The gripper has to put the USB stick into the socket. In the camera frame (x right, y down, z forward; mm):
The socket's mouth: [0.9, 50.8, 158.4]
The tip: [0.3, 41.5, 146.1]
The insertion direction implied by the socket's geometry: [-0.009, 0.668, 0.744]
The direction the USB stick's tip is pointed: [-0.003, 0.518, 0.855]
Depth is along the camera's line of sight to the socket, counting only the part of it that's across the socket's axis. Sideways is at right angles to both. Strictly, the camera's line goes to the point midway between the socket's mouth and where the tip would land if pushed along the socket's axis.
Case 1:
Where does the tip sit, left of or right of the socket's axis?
left
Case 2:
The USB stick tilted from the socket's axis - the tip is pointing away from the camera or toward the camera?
away
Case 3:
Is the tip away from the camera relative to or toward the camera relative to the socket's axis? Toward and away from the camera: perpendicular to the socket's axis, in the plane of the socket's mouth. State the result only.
toward
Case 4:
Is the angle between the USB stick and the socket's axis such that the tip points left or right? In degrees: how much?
0°
